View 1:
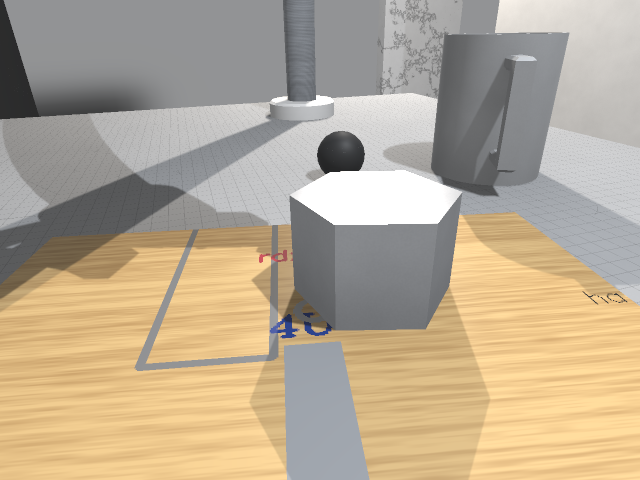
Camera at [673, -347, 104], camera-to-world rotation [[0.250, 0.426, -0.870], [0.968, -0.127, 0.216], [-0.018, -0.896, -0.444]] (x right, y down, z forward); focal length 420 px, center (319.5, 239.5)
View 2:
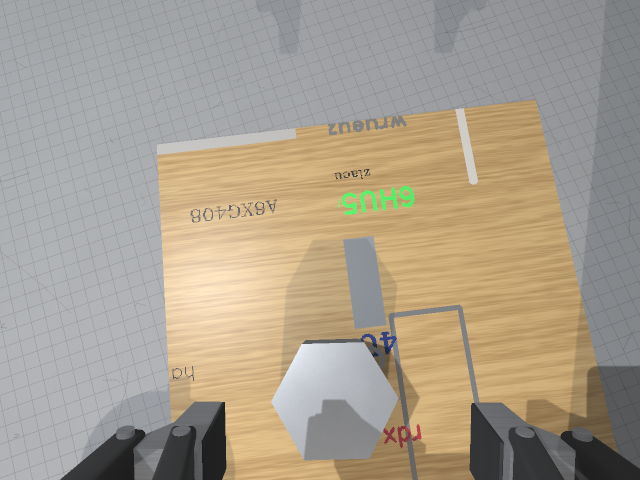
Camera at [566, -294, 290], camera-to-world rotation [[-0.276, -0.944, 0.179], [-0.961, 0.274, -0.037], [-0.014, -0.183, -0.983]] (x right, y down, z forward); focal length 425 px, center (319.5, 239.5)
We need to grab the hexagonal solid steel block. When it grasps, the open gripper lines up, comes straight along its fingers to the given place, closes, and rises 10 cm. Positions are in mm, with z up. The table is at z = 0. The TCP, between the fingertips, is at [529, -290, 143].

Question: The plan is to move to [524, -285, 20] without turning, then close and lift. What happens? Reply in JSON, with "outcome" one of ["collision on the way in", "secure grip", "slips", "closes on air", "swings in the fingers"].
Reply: {"outcome": "secure grip"}

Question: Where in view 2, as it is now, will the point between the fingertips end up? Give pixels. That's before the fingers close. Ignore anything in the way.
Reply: [331, 391]
